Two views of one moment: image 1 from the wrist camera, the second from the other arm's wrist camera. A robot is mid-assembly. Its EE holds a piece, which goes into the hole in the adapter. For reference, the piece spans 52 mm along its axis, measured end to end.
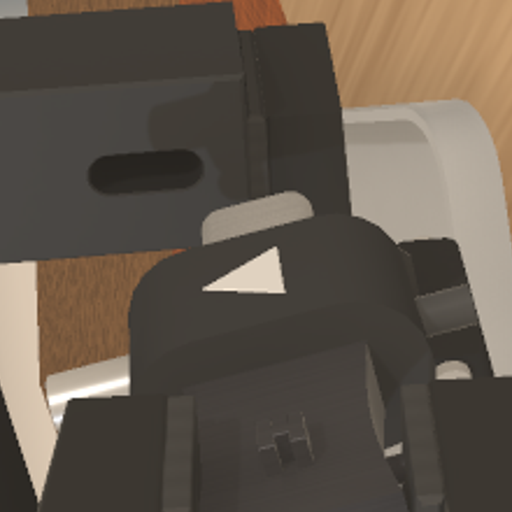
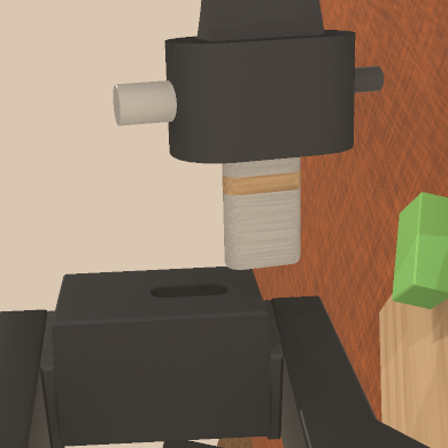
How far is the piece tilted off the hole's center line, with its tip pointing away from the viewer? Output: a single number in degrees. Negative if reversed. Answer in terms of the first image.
1
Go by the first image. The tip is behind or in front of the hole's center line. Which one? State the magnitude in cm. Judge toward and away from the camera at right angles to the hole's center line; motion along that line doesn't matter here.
behind, 0.35 cm
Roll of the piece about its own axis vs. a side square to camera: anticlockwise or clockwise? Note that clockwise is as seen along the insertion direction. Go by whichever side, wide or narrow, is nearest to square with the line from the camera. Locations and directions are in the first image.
anticlockwise
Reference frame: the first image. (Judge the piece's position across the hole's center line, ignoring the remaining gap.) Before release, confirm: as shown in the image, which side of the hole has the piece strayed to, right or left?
Right
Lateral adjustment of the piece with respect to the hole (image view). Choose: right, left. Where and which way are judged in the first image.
Left
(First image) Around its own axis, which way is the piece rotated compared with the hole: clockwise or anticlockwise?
anticlockwise
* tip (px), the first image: (256, 217)
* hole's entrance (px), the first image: (146, 173)
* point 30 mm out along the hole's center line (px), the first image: (151, 336)
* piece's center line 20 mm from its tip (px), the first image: (272, 323)
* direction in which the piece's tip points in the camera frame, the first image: [-0.09, -0.44, 0.90]
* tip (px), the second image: (262, 262)
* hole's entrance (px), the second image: (189, 290)
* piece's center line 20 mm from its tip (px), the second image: (260, 124)
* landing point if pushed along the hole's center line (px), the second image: (263, 295)
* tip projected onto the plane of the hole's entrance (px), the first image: (252, 193)
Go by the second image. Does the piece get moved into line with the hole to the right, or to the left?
left
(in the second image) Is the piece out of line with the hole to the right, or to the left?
right
